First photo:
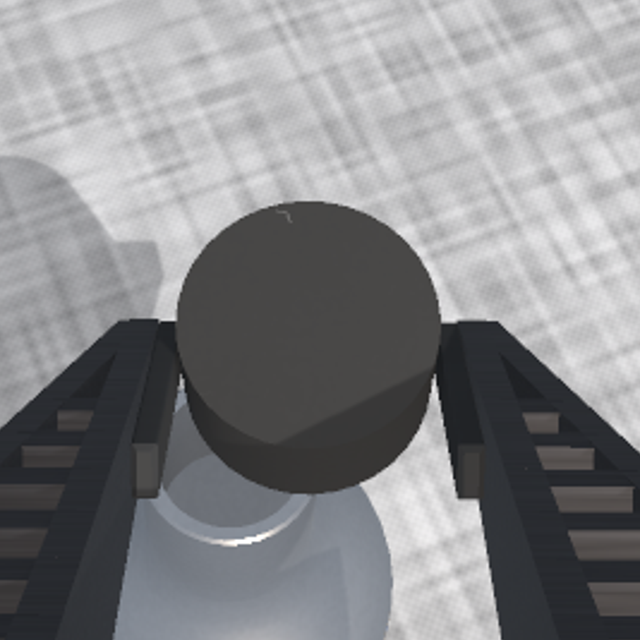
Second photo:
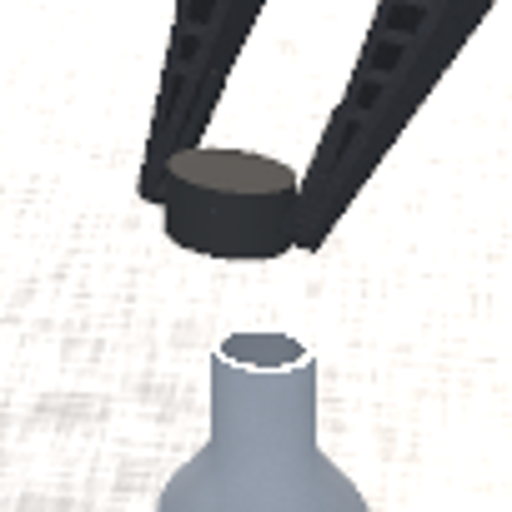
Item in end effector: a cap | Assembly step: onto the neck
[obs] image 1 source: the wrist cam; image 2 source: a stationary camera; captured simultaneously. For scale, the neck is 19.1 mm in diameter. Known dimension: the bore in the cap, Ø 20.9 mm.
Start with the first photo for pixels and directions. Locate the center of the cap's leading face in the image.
(308, 374)
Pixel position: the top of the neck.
(230, 456)
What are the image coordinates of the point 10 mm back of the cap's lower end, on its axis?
(308, 335)
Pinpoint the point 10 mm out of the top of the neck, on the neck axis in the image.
(231, 416)
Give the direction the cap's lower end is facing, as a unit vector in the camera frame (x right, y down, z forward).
[0.00, 0.50, 0.87]
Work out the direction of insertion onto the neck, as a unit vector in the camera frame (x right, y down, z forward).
[-0.04, 0.57, 0.82]
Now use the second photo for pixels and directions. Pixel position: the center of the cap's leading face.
(227, 237)
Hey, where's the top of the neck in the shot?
(262, 348)
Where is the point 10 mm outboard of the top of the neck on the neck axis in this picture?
(262, 300)
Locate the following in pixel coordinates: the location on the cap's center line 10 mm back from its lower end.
(230, 187)
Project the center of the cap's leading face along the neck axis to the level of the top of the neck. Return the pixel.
(228, 337)
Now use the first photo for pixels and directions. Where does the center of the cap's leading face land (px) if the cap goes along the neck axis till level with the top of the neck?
(299, 461)
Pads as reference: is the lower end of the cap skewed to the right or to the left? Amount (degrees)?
0 deg
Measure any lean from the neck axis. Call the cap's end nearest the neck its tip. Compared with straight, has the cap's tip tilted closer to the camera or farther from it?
Farther from the camera.
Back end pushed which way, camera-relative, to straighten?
Away from the camera.
